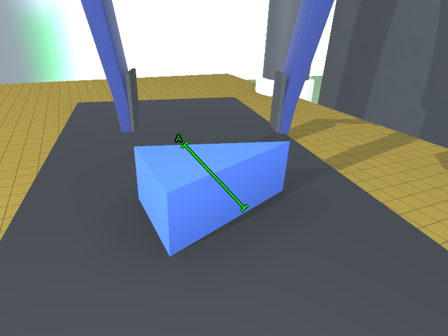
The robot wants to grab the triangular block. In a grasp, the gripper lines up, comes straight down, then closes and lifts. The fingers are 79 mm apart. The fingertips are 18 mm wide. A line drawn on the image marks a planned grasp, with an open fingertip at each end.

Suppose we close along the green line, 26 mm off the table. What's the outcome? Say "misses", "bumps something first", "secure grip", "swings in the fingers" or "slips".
secure grip
